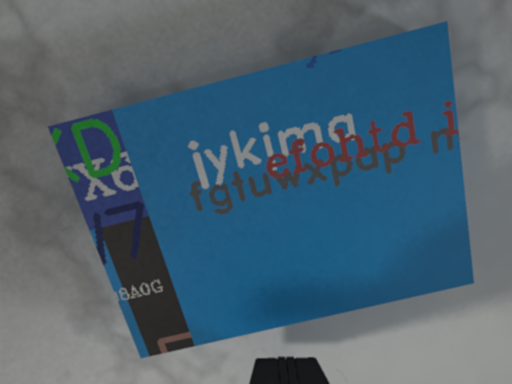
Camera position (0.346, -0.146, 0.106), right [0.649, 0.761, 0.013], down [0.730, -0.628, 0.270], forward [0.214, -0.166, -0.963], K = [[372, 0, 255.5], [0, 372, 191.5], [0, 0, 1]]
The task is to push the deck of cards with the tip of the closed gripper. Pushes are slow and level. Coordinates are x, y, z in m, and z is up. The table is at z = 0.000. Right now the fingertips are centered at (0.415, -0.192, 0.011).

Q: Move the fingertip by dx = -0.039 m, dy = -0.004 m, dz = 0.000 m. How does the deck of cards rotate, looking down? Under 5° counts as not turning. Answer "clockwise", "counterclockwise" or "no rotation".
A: clockwise
